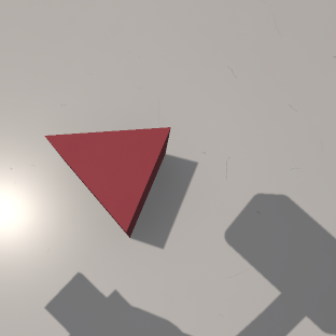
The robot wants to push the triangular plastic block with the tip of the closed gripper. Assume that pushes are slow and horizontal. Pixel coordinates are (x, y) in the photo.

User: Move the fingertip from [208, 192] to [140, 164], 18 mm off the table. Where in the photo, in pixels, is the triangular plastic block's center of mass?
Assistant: [117, 174]

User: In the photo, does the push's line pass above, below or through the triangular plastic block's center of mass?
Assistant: Above it

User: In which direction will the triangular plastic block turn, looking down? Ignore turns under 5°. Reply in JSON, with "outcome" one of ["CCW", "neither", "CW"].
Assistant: {"outcome": "CCW"}
